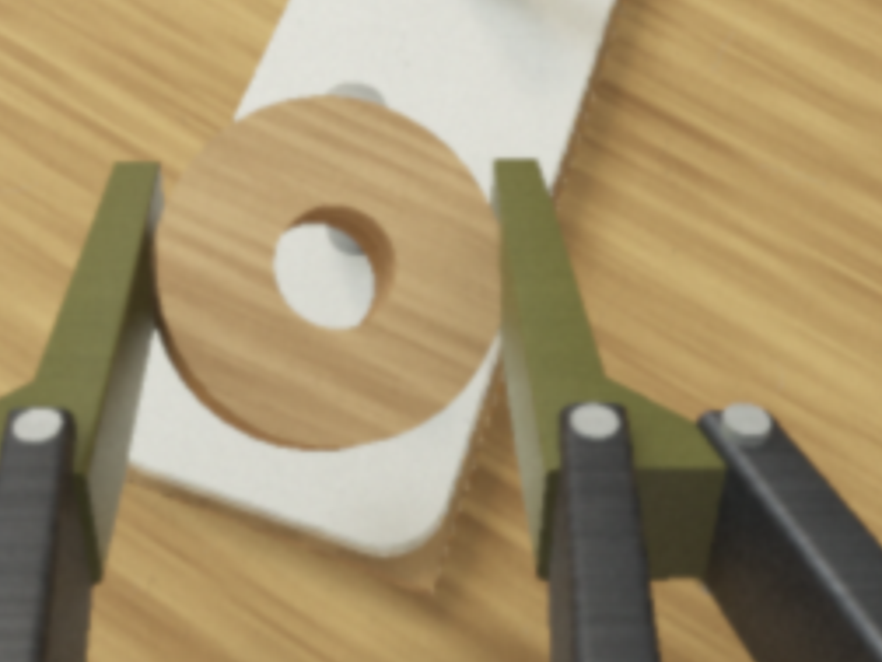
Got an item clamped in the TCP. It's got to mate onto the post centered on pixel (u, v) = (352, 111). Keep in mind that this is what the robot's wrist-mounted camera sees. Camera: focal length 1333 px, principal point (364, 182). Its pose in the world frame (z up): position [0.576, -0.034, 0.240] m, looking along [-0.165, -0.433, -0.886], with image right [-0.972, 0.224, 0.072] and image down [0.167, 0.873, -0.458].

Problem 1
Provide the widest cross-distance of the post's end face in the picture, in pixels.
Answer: 72 px

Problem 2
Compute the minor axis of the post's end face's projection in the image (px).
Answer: 61 px

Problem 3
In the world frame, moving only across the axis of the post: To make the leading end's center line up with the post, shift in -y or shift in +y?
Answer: -y

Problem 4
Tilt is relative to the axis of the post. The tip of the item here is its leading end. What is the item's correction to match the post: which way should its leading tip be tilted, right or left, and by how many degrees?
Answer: Right, 13 degrees

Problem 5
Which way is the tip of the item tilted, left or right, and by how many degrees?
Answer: Left, 13 degrees

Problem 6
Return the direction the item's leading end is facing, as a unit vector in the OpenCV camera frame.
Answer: [-0.24, 0.24, 0.94]

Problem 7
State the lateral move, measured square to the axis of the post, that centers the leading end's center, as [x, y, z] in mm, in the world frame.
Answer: [-11.8, -31.0, -0.6]

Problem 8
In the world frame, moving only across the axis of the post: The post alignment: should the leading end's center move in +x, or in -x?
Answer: -x

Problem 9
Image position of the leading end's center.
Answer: (316, 282)

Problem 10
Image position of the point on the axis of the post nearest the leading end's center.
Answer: (350, 78)

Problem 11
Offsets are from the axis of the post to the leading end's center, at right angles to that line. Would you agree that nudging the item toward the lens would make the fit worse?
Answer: Yes

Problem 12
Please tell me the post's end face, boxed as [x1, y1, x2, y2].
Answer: [316, 81, 388, 142]

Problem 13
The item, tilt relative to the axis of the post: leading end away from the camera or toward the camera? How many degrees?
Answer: Away, 16°

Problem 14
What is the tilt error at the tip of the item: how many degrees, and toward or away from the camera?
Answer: 16° away from the camera

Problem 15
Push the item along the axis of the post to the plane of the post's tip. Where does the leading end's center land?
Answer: (319, 310)

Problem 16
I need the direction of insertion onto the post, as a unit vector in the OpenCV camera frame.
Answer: [0.01, 0.49, 0.87]

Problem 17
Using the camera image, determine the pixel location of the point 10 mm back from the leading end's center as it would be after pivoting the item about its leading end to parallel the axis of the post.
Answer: (313, 249)
